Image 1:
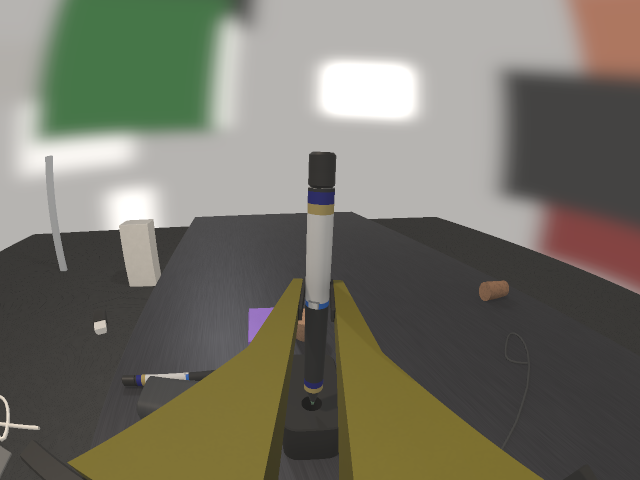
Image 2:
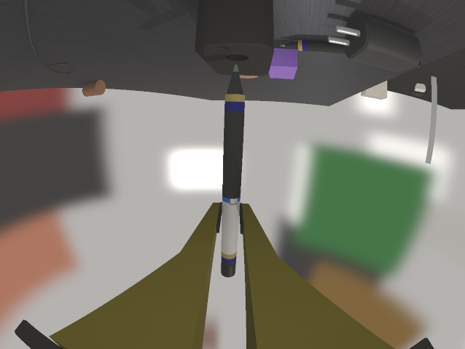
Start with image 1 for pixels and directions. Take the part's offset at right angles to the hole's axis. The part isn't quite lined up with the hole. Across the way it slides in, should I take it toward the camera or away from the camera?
away

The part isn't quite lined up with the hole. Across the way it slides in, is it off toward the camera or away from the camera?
toward

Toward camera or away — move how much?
4.7 mm away from the camera.
